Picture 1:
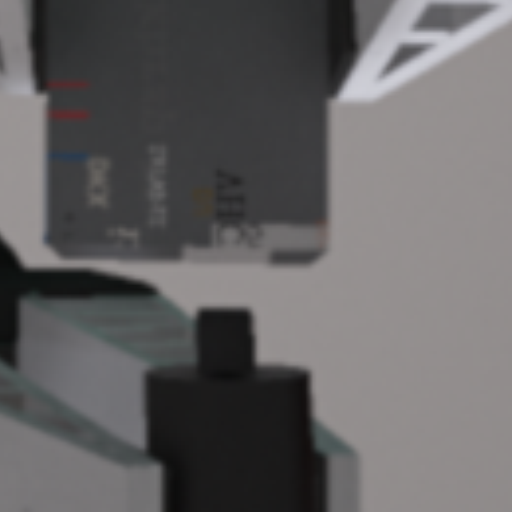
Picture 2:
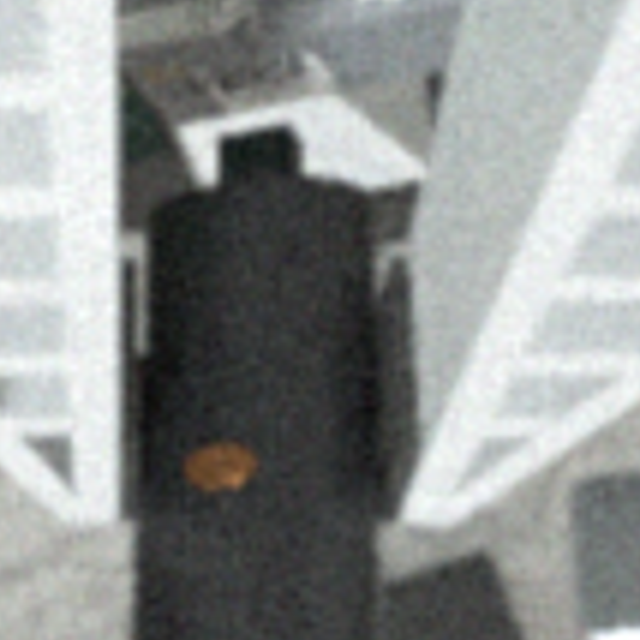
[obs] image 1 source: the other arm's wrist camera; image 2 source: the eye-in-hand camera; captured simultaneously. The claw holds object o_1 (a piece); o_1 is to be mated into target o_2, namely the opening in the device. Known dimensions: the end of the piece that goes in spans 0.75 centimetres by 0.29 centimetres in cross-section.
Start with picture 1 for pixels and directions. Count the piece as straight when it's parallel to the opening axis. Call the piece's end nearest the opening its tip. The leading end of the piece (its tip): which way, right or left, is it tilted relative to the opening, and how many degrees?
Left, 2°
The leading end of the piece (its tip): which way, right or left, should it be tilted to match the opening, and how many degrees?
Right, 2°
